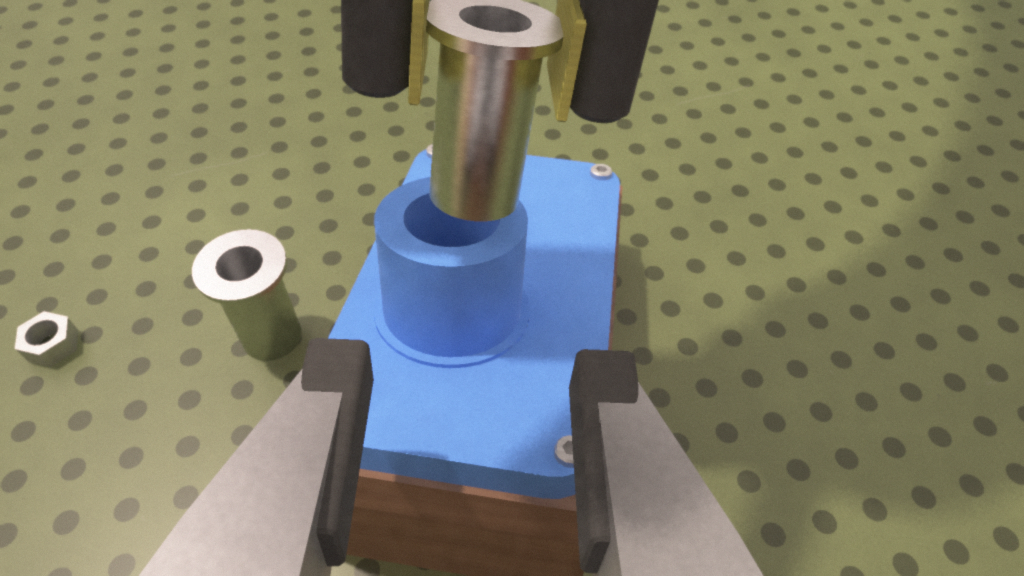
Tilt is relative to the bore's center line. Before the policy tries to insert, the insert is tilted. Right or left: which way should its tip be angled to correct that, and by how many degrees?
Right, 5 degrees
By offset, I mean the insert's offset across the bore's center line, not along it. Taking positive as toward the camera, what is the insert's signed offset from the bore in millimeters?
+2.4 mm
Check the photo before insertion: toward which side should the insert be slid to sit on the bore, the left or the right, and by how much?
The left, 4.3 mm
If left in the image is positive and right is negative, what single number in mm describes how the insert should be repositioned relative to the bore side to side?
+4.3 mm
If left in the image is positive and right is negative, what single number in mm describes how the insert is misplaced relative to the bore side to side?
-4.3 mm
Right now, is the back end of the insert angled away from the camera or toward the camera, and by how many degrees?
Away from the camera, 2 degrees
